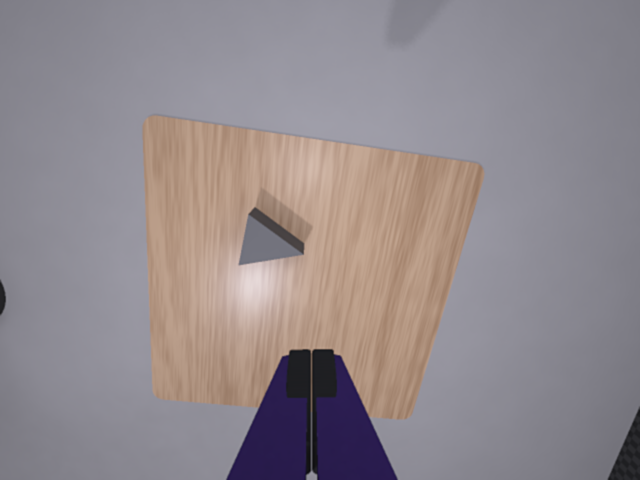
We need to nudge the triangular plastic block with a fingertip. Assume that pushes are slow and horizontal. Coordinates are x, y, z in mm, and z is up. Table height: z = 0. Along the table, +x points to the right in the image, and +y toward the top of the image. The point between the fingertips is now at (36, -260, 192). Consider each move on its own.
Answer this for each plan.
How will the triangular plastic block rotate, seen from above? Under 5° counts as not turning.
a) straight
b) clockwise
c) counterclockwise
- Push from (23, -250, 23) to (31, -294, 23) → b
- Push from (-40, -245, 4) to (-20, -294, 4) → c
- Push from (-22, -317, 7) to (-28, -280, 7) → b
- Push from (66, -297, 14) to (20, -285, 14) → a
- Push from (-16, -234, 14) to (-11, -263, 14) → c
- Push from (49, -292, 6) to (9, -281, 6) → a
